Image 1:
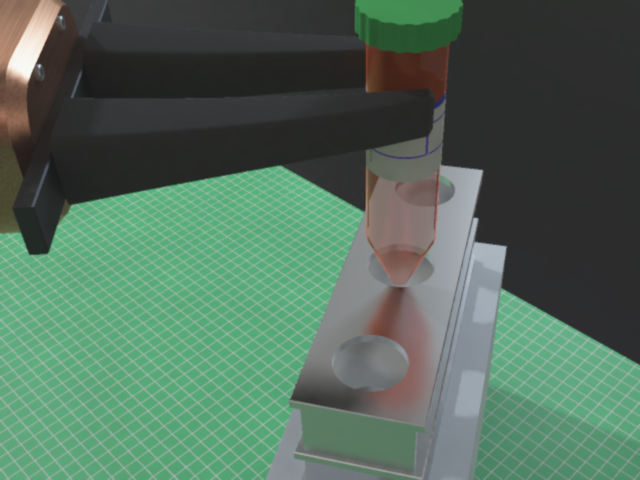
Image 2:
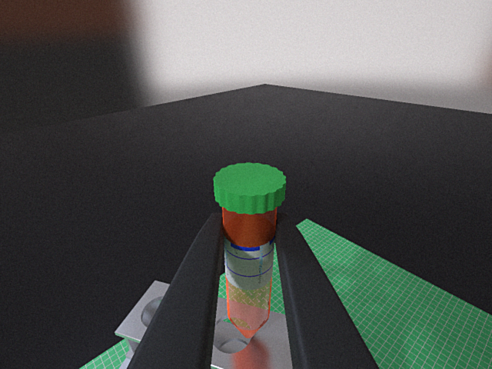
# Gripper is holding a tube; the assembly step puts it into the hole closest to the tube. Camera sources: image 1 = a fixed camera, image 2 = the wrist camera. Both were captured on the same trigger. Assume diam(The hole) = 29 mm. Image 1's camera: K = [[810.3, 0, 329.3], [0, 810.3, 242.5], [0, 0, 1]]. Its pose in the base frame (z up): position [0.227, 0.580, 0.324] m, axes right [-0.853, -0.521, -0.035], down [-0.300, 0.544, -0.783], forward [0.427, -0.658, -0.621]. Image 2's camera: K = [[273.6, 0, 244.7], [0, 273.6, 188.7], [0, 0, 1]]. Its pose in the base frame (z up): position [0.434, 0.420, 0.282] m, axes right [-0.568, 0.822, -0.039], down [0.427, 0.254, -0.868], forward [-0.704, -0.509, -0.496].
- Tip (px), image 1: [399, 279]
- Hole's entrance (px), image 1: [401, 264]
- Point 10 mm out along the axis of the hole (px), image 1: [401, 246]
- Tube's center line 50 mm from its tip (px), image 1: [402, 183]
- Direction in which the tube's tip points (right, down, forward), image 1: [0.03, 0.76, 0.65]
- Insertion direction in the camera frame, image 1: [0.04, 0.78, 0.62]
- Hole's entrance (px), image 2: [231, 332]
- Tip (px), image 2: [248, 333]
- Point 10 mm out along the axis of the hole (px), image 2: [230, 323]
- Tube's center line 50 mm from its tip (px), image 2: [248, 283]
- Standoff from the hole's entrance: 2.0 mm
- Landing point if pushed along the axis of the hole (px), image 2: [248, 335]
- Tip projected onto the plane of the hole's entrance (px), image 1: [399, 283]
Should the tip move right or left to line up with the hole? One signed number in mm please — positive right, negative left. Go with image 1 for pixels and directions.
0.6
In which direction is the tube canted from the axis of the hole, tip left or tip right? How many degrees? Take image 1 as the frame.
0°
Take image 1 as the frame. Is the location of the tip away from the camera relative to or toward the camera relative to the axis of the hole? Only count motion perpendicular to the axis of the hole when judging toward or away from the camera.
Toward
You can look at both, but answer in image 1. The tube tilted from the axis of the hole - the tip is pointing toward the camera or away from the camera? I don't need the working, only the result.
Away
